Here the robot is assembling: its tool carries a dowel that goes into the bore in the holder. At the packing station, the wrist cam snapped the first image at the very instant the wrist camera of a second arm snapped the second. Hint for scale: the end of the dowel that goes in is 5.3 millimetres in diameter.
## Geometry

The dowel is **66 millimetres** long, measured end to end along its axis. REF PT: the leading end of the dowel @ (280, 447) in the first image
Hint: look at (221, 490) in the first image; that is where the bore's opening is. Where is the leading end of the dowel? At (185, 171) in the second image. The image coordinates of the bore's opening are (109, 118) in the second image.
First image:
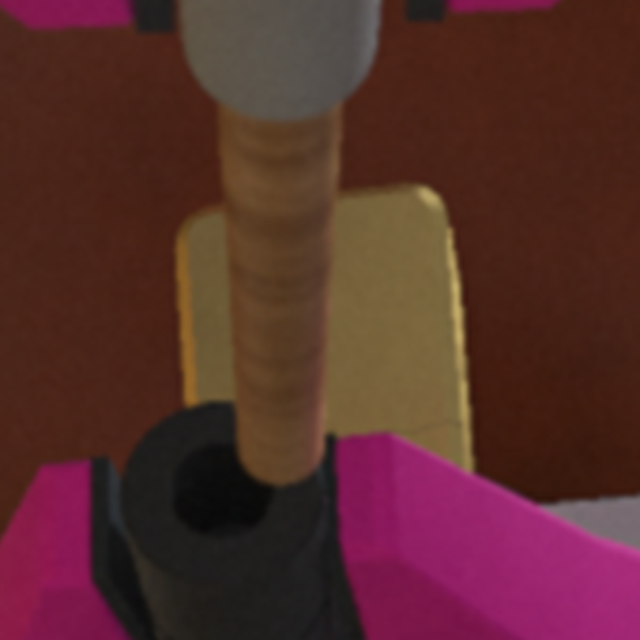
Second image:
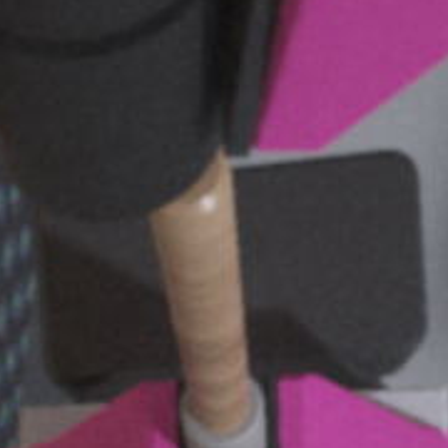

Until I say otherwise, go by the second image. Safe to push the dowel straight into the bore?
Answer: Not yet. Swing the dowel's back end 3 degrees left and 4 degrees towards the camera, pivoting on its leading end. Shift the dowel 4.0 mm left and 0.7 mm away from the camera. Then slide it straight in.
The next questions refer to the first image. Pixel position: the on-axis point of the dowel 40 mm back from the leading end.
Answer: (279, 90)
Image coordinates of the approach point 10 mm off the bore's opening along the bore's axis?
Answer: (209, 418)
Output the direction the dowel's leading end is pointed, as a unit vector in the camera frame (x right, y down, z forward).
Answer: [-0.02, 0.20, 0.98]
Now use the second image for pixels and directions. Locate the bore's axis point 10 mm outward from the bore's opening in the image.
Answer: (124, 215)
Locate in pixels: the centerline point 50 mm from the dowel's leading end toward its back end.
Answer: (224, 427)
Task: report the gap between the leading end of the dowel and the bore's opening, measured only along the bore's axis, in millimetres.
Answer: 5.2 mm
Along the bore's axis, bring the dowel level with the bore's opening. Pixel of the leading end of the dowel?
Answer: (182, 117)
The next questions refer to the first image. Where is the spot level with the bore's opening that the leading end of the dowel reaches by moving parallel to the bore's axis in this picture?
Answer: (284, 483)
